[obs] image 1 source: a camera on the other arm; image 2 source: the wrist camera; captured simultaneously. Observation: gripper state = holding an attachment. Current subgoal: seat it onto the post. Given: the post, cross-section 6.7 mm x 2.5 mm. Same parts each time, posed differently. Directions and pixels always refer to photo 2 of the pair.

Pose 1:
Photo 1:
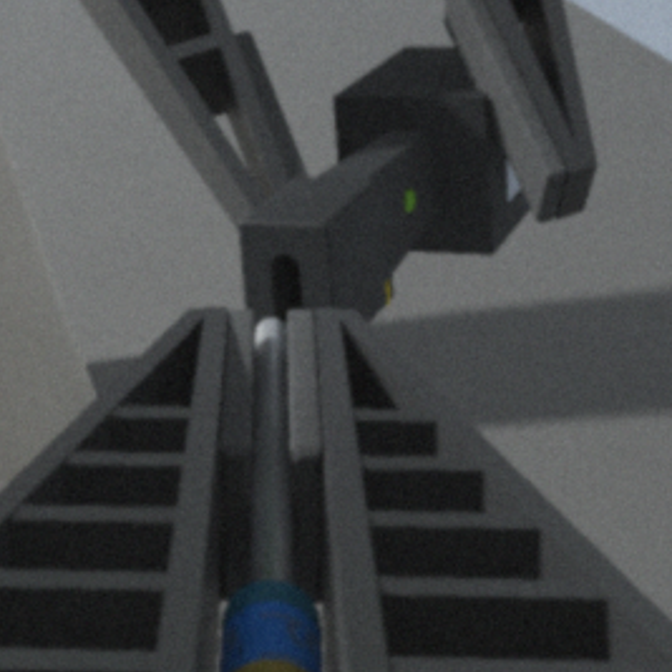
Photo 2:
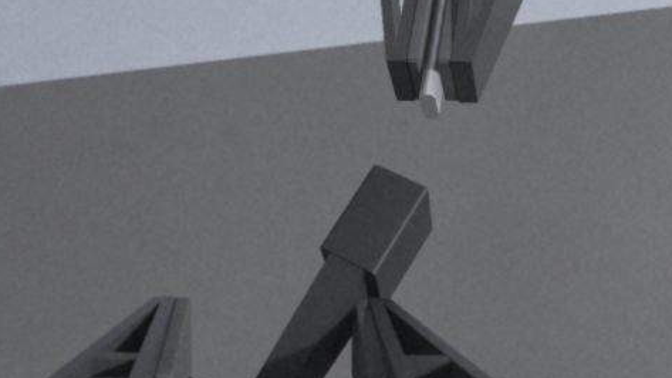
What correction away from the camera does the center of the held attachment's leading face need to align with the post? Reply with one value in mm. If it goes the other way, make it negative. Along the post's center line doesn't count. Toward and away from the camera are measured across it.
-0.1

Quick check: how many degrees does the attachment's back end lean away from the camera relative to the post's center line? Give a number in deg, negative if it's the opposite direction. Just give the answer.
3

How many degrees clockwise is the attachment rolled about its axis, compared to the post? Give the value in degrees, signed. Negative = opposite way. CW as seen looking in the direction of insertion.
5

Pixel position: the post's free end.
[429, 106]

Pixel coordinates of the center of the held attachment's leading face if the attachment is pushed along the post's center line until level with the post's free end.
[419, 105]

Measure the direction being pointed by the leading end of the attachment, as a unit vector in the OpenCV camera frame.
[0.54, -0.76, 0.35]

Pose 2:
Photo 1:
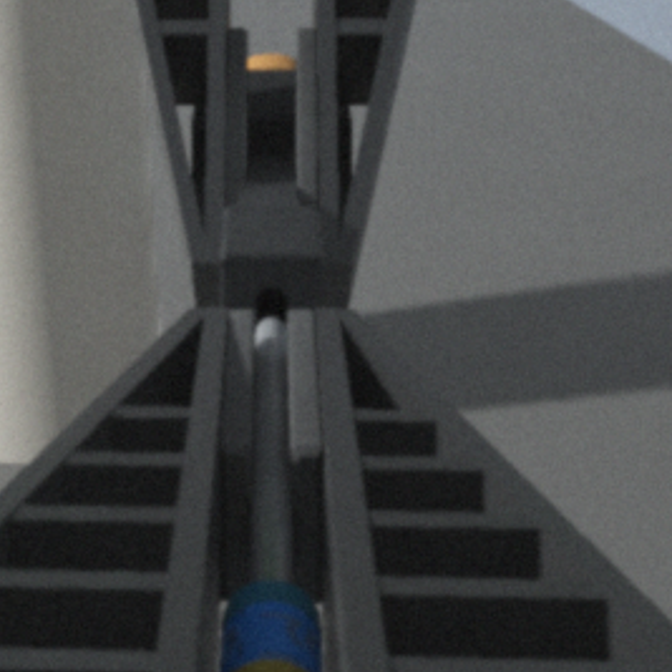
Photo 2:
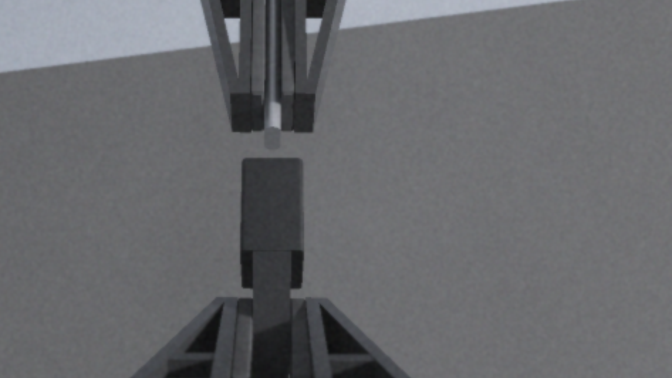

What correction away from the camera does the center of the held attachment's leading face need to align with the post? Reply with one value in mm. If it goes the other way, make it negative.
0.0

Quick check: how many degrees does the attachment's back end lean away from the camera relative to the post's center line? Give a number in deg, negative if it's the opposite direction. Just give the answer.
0

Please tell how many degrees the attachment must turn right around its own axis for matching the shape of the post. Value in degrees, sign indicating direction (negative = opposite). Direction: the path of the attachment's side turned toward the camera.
0

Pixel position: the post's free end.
[272, 138]

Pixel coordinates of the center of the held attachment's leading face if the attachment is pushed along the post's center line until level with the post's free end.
[272, 138]

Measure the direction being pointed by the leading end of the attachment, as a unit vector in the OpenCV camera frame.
[0.01, -0.85, 0.53]

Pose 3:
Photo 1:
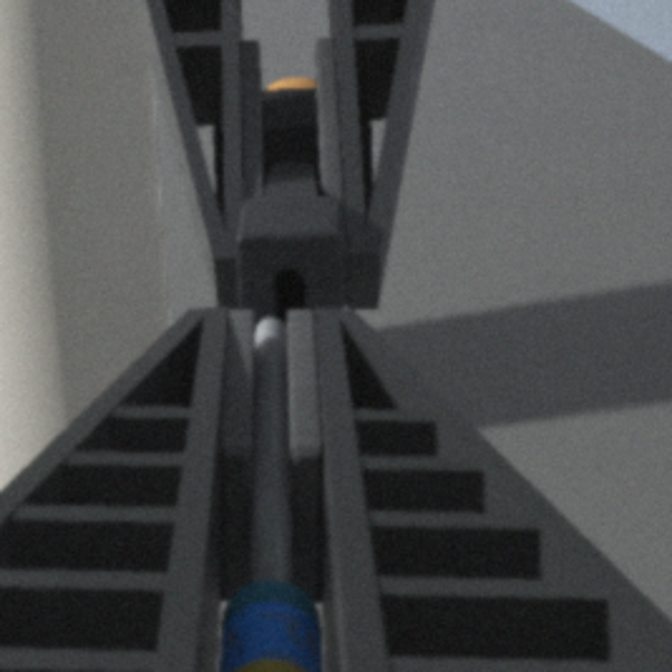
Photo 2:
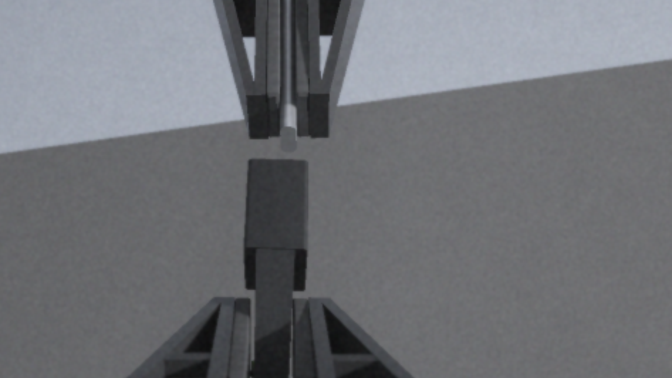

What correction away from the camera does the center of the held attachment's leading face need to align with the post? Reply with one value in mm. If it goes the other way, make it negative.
1.1

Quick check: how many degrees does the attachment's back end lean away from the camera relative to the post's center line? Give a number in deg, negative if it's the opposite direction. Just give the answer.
3

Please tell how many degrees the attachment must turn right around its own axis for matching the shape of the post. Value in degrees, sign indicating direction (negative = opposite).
-2

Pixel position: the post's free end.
[288, 139]

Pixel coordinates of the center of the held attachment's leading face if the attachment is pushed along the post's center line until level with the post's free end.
[278, 135]

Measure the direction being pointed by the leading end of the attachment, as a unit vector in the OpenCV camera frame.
[0.04, -0.82, 0.57]

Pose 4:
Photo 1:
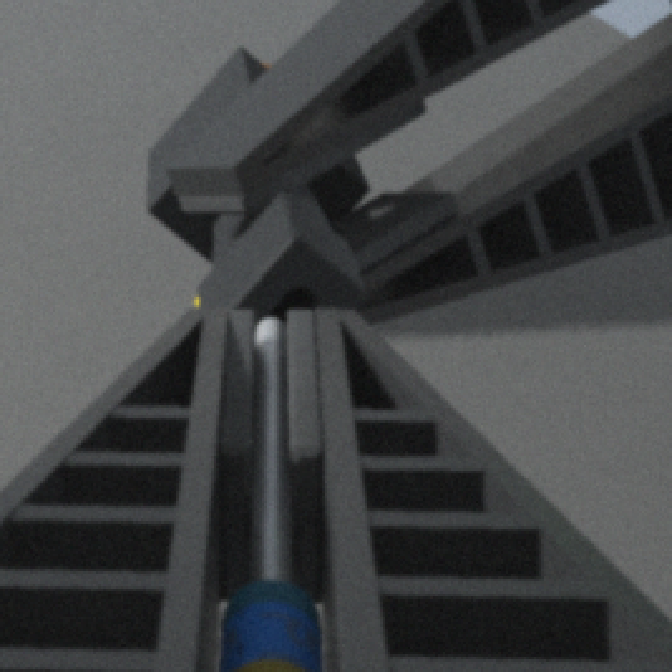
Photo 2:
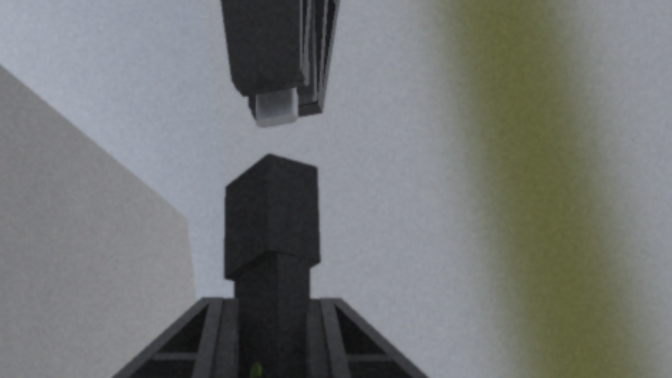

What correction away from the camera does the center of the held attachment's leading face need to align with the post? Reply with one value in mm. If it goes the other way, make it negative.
0.9

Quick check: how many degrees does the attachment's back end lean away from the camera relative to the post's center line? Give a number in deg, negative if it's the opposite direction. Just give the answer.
4

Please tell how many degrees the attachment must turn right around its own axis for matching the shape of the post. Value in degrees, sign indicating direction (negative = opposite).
41

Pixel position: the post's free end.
[276, 121]

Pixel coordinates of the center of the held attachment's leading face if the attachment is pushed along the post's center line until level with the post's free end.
[270, 117]

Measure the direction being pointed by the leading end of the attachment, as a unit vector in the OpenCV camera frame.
[0.00, -0.88, 0.48]

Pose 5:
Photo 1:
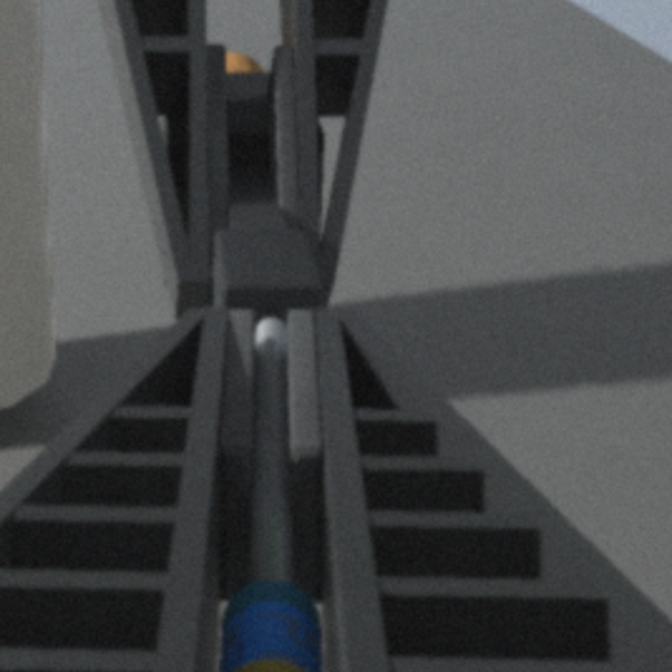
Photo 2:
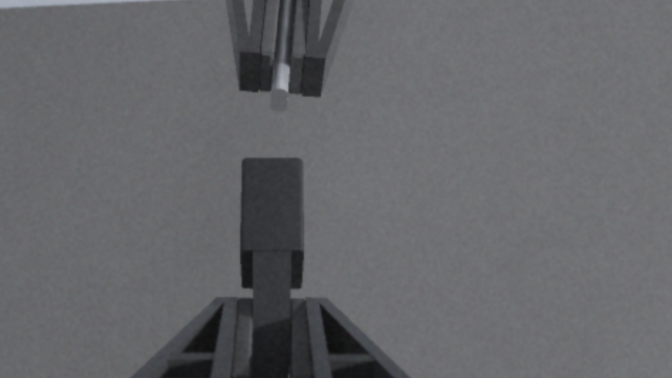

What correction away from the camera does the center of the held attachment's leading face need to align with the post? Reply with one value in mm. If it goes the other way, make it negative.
-4.2

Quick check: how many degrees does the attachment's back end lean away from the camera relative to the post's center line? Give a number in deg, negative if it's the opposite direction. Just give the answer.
-3

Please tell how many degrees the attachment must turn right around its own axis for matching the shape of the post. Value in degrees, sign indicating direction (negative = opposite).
2

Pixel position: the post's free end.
[278, 100]

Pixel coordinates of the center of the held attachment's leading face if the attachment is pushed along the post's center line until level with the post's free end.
[278, 114]

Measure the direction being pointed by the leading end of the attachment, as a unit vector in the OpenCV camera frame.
[0.01, -0.85, 0.53]
